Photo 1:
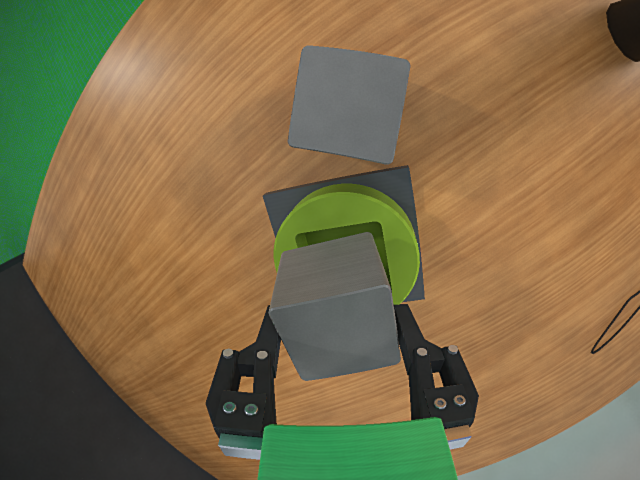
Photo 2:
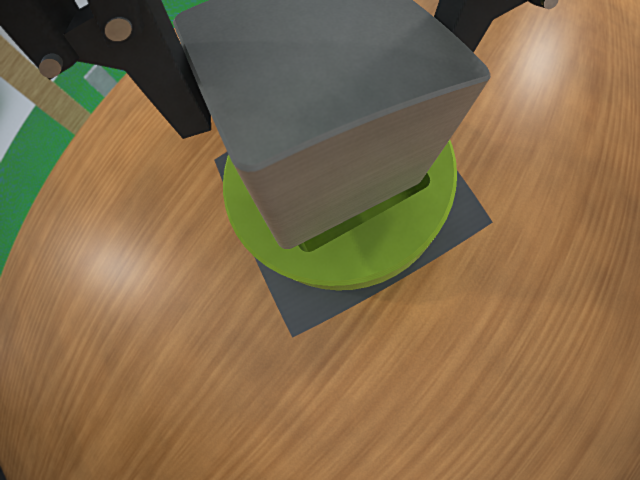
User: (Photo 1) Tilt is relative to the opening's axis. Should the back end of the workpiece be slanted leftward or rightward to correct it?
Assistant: It should be slanted leftward.

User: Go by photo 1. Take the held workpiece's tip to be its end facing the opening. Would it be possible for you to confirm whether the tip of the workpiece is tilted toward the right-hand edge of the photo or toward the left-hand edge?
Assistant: It is tilted toward the left-hand edge.

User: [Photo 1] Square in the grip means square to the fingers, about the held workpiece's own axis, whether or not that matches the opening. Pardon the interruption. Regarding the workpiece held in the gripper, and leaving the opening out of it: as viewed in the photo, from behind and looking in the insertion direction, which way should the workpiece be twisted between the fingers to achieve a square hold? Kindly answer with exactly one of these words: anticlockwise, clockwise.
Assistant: clockwise

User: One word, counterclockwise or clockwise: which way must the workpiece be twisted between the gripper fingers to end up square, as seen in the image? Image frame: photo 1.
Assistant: clockwise

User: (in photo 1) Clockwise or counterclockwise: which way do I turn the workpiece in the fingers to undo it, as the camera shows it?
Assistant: clockwise

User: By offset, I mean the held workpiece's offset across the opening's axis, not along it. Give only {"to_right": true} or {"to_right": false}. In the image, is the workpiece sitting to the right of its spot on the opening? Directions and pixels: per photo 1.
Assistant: {"to_right": false}

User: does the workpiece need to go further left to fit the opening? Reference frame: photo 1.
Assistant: no

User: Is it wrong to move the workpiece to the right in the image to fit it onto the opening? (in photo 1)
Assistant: No

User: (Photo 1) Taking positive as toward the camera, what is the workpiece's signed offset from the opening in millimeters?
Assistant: -2.5 mm

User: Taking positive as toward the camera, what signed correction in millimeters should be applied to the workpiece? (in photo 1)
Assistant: +2.5 mm

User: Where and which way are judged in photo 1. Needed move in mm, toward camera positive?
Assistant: 2.5 mm
